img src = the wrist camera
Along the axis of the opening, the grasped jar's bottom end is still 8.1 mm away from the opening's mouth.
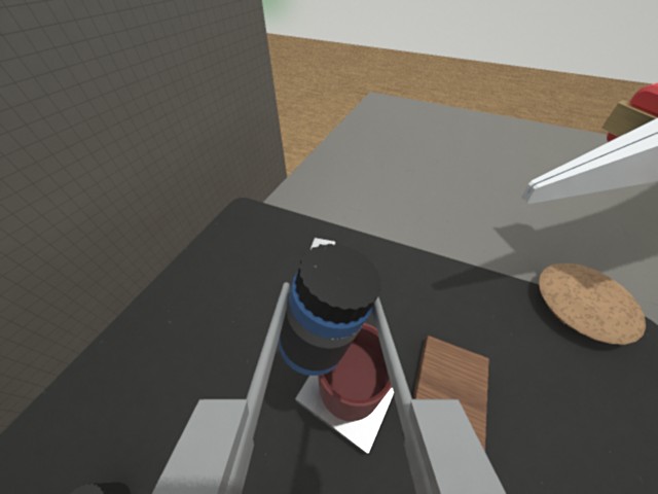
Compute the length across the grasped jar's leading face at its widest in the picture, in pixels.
60 px

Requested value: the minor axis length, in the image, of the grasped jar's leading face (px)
55 px

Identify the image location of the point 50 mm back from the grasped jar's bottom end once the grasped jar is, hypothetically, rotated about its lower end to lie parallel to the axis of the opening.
(306, 306)

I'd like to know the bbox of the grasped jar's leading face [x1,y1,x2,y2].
[281, 316, 339, 373]

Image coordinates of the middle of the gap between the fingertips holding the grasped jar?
(329, 289)

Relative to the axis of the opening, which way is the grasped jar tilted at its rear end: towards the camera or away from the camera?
away

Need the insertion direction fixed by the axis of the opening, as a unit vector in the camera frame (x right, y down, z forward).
[0.00, 0.64, 0.77]

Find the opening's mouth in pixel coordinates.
(356, 359)

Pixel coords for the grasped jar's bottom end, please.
(311, 342)

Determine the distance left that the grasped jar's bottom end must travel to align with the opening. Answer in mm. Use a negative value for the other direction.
-29.9

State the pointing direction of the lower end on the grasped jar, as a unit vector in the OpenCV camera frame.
[-0.25, 0.71, 0.66]

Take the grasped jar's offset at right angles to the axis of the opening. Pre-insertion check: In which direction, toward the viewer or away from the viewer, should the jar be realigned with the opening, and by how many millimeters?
Toward the viewer, 6.5 mm

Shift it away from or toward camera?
Toward

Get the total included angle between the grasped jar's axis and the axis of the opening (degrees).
16.1°
